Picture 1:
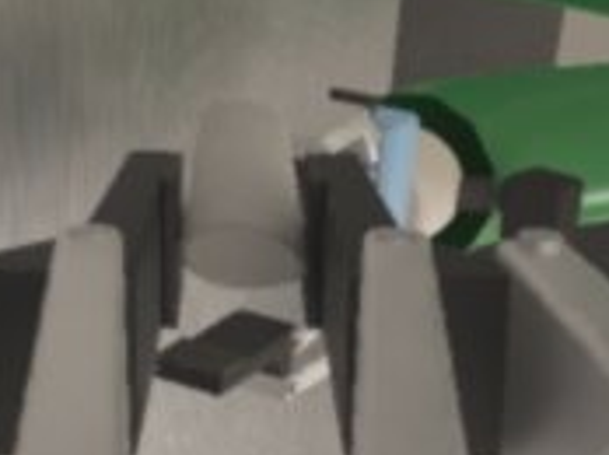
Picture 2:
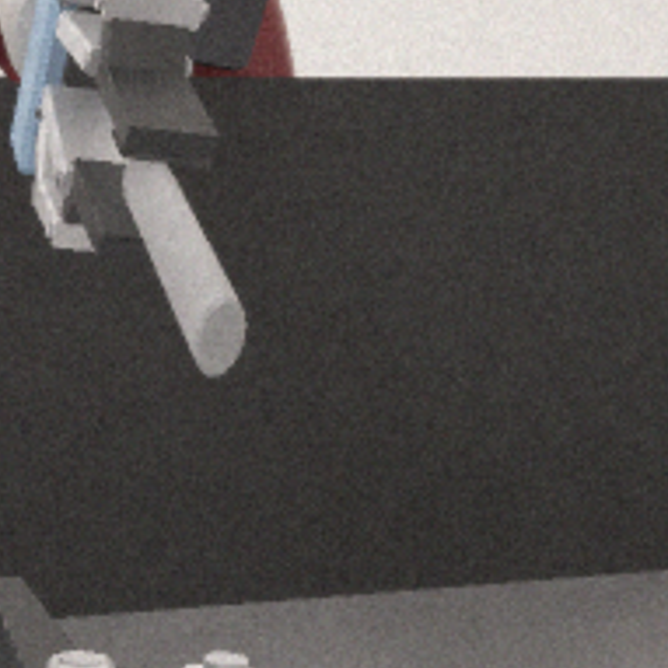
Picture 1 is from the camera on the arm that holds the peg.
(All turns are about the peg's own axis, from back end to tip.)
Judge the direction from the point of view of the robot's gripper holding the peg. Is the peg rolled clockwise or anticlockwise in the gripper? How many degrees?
clockwise, 8.3°
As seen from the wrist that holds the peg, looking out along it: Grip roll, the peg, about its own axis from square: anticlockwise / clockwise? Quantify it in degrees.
clockwise, 8.3°
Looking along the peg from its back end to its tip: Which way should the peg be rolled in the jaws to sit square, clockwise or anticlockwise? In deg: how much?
anticlockwise, 8.3°
